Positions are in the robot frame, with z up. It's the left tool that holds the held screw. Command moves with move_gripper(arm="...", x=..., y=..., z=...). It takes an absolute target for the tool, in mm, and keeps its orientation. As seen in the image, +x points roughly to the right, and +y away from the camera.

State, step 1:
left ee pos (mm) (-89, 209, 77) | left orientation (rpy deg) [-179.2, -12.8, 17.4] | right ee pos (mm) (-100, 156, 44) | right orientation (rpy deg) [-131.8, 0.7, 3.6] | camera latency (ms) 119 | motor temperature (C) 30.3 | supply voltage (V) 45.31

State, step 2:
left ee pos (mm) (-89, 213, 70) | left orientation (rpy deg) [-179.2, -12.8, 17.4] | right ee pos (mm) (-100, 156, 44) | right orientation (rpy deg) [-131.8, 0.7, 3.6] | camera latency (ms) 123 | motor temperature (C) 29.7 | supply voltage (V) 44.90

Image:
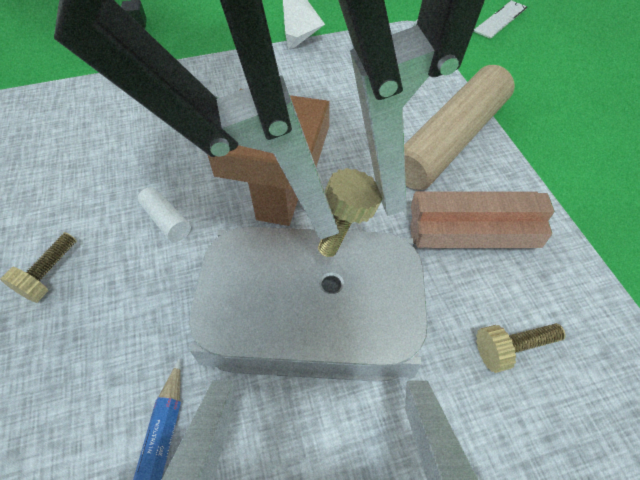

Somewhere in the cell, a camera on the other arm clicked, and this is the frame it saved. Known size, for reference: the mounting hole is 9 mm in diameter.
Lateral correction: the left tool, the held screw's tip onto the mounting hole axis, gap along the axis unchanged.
move_gripper(arm="left", x=-87, y=214, z=70)
